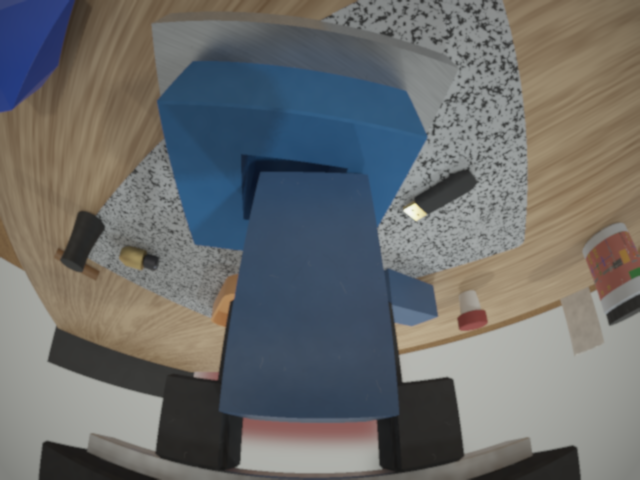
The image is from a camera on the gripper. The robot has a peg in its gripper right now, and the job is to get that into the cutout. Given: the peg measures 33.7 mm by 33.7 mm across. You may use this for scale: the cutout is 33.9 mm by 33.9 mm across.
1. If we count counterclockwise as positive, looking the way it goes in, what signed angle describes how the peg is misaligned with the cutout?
9°

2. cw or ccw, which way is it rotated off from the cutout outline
ccw

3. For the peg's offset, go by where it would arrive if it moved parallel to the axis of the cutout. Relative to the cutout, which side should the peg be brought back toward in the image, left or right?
Left

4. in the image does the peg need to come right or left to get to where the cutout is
left

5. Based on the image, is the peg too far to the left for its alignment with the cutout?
No

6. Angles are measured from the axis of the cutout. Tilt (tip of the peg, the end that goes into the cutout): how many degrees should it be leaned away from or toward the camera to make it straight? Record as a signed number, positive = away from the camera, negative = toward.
-5°

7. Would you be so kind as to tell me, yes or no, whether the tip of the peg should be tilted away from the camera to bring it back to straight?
No

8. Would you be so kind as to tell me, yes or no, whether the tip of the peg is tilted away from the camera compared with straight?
Yes

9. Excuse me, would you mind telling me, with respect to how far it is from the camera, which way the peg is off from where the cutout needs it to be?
Too far from the camera
